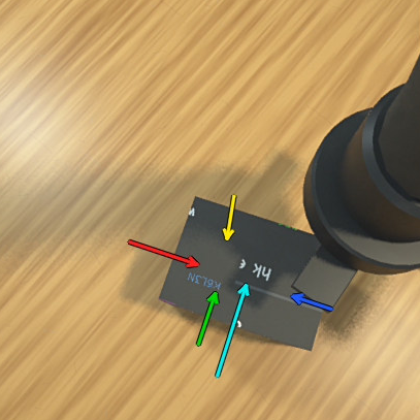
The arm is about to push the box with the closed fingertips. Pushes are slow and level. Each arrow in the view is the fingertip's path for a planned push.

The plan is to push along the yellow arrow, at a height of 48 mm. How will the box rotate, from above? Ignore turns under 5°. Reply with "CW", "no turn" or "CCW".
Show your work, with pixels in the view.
The push goes from (234, 196) to (227, 238).
In the view, it goes mostly down.
The center of mass is at (248, 277).
The push's line passes left of the center of mass.
Pushing down, left of the center of mass, turns it counterclockwise.
Answer: CCW
